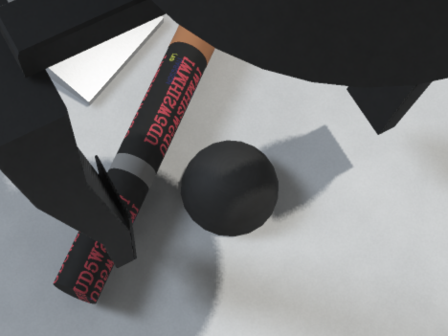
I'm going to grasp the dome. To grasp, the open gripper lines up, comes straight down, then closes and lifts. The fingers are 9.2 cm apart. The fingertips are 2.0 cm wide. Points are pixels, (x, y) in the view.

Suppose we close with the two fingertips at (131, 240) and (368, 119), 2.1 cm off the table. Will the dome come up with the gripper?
No.
